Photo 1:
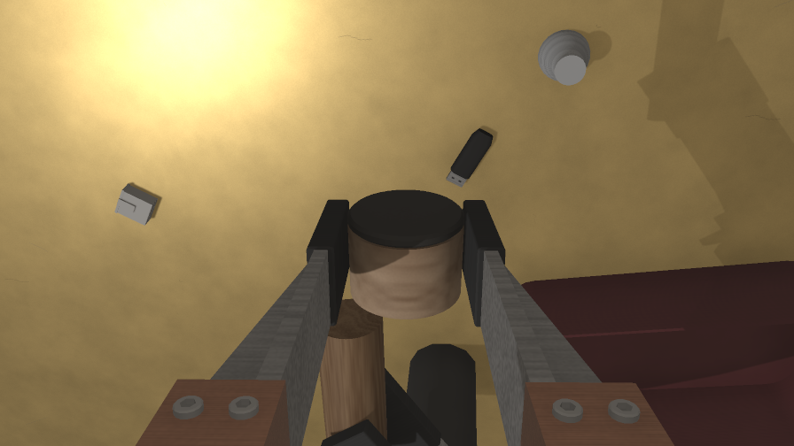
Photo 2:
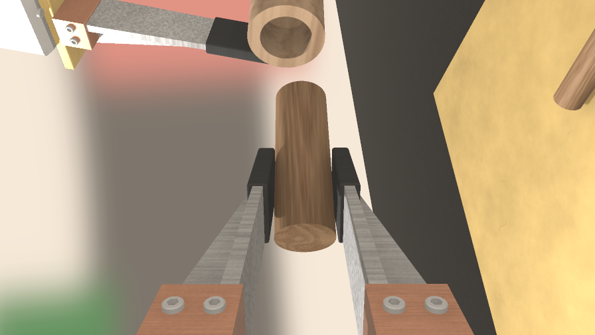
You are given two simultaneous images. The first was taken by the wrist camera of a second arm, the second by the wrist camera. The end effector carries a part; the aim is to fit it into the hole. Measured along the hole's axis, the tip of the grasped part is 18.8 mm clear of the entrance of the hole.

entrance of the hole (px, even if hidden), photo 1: (405,287)
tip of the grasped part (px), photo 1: (348,318)
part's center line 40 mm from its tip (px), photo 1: (354,402)
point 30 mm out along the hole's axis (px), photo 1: (405,360)
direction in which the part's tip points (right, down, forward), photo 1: [-0.02, -0.89, -0.45]
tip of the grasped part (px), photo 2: (300,99)
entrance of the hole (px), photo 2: (286,38)
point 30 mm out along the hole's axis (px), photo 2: (284,84)
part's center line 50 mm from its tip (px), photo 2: (303,185)
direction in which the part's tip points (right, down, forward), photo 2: [-0.02, -0.81, 0.58]
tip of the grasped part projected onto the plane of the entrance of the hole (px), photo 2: (300,72)
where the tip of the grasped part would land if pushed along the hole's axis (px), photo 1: (346,272)

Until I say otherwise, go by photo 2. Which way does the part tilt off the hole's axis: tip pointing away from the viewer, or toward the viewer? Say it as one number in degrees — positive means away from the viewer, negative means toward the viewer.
+1

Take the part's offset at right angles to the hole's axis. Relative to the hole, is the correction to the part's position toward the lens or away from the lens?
Toward the lens

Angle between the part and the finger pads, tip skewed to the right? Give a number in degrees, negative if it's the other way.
-1

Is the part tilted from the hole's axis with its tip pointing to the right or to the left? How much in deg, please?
left, 1°

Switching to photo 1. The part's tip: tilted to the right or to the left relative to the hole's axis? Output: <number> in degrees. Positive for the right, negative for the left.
-1
